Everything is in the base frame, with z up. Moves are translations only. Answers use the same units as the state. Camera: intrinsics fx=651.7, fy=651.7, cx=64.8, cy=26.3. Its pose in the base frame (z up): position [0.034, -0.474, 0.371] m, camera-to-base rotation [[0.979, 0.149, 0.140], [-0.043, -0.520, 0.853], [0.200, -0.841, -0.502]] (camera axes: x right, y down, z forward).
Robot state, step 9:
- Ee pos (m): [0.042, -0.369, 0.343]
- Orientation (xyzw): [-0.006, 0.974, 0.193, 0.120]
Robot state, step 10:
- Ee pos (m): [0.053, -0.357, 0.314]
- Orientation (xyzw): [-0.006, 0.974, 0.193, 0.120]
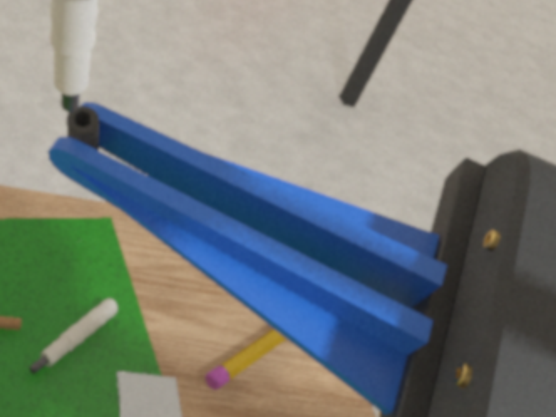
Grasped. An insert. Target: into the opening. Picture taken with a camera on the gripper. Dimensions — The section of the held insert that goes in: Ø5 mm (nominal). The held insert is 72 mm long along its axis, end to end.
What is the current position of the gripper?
[0.053, -0.357, 0.314]
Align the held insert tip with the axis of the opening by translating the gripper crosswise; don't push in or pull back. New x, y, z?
[0.056, -0.352, 0.316]
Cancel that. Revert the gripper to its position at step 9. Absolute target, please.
[0.042, -0.369, 0.343]
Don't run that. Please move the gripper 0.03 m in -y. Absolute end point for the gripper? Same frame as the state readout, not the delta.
[0.053, -0.387, 0.314]
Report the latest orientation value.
[-0.006, 0.974, 0.193, 0.120]
